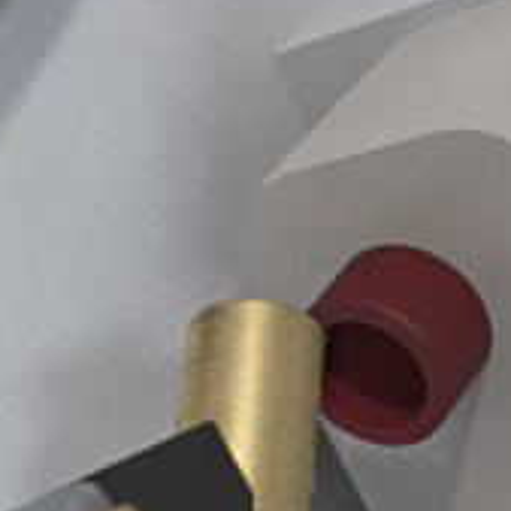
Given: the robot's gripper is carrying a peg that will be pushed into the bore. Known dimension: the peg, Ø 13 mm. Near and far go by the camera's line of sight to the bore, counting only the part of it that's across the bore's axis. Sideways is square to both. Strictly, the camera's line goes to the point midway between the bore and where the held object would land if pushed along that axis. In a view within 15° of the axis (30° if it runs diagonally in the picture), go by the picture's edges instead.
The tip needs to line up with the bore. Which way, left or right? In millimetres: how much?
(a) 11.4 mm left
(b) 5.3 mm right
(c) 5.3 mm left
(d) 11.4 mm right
d
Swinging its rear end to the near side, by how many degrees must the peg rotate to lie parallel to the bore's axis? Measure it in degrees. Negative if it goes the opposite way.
+14
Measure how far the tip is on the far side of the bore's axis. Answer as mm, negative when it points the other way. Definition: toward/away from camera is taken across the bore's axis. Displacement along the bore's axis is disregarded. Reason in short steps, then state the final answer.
Tip at (256, 327), bore at (367, 376)
Gap along the axis ≈ 13.6 mm
Pushed straight in, it lands at (321, 252)
Its miss has a component of 65.4 px to the near side
Scale that way ≈ 7.37 px/mm
Offset = 65.4 / 7.37 = 8.9 mm
Answer: -8.9
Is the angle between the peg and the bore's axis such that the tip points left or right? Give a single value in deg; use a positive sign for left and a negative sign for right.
+31
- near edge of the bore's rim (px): (399, 340)
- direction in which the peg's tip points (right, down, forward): [0.11, -0.94, 0.31]
